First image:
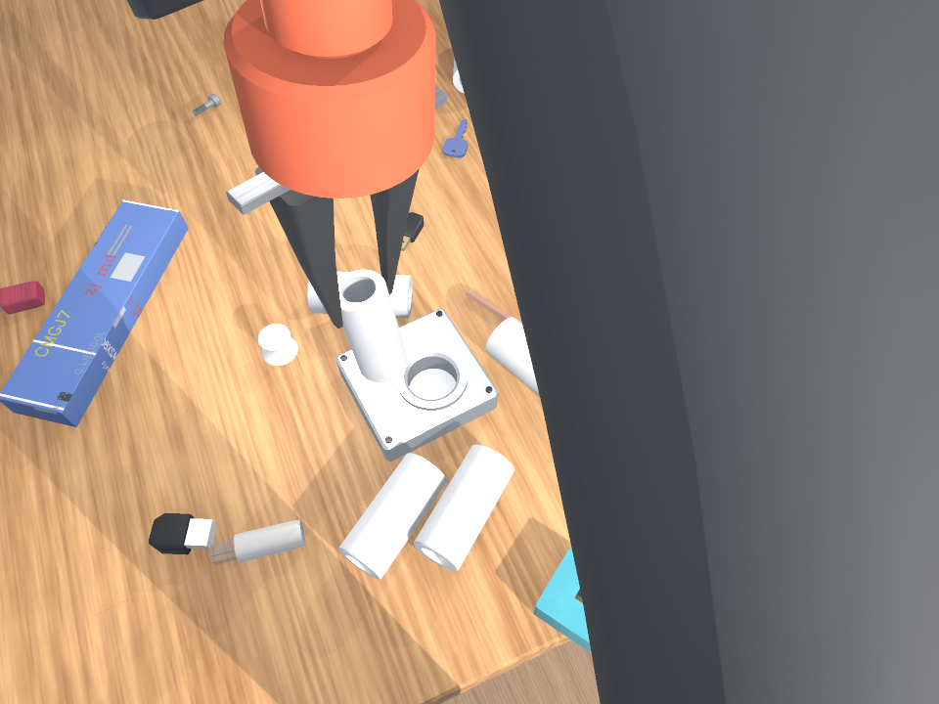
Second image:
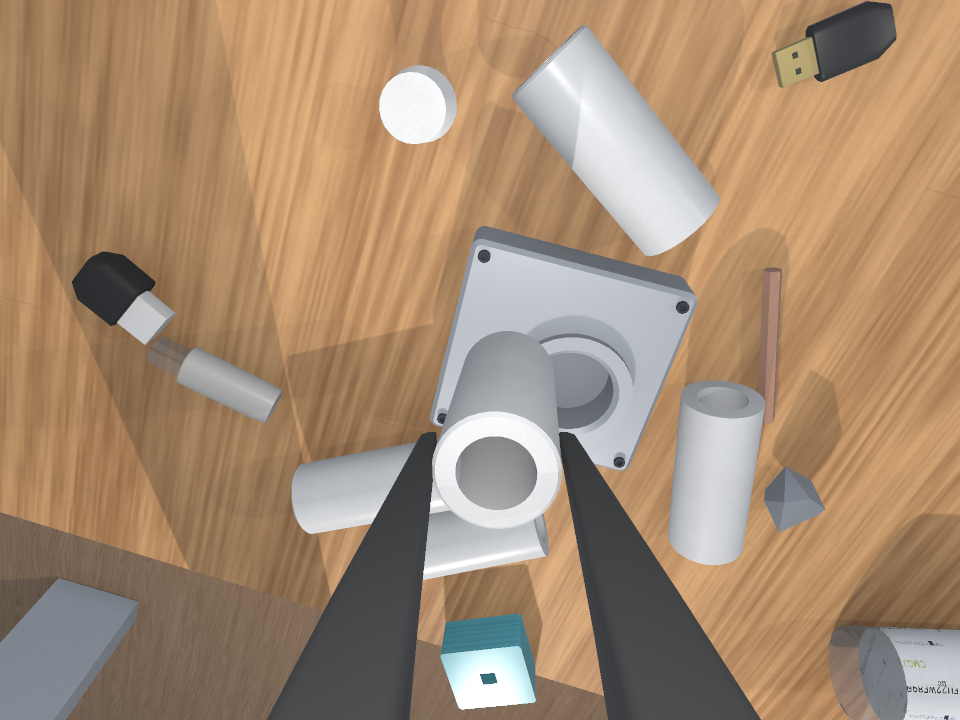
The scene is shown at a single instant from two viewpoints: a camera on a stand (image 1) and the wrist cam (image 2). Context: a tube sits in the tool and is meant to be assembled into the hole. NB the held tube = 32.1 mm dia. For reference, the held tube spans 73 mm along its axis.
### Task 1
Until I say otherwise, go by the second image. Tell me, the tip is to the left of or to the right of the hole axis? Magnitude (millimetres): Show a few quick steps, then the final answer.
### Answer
Tip at (507, 374), hole at (570, 394)
Gap along the axis ≈ 23.3 mm
Pushed straight in, it lands at (509, 347)
Its miss has a component of 58.8 px left
Scale that way ≈ 2.58 px/mm
Offset = 58.8 / 2.58 = 22.8 mm
=> Left, 22.8 mm
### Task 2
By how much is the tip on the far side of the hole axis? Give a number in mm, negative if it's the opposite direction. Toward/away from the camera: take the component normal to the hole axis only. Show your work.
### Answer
The second image: tip at (507, 374), hole at (570, 394)
The first image: tip at (383, 362), hole at (431, 376)
Let g be the gap along the axis, d the offset away from the second image's camera, and s the offset to the right in the second image
s ≈ -22.8 mm
In the second image it looks -9.0 mm out along the axis: 0.48 g + 0.88 d + 0.08 s = -9.0
In the first image it looks 12.3 mm out along the axis: 0.49 g - 0.67 d + 0.57 s = 12.3
Solving: g = 23.2 mm, d = -20.8 mm
=> -20.8
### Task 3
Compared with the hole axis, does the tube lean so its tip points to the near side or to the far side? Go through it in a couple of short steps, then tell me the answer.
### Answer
If it were straight, the tube would be seen about 27° from end-on
It's seen about 19° from end-on
Its back end leans 27 - 19 = 8° to the near side, so its tip points to the far side
=> Far side
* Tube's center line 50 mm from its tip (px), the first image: (367, 314)
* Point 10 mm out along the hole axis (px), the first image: (431, 369)
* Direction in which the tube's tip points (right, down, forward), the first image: [0.10, 0.58, 0.81]
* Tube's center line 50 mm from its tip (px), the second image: (500, 434)
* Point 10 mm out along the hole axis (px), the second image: (571, 406)
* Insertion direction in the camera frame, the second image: [0.07, -0.43, 0.90]
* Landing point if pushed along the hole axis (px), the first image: (386, 379)
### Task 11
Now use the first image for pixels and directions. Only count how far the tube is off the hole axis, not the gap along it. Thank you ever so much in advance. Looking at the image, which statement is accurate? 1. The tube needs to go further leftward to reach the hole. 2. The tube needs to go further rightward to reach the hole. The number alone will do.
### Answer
2
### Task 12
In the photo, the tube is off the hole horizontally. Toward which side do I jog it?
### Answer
The right side
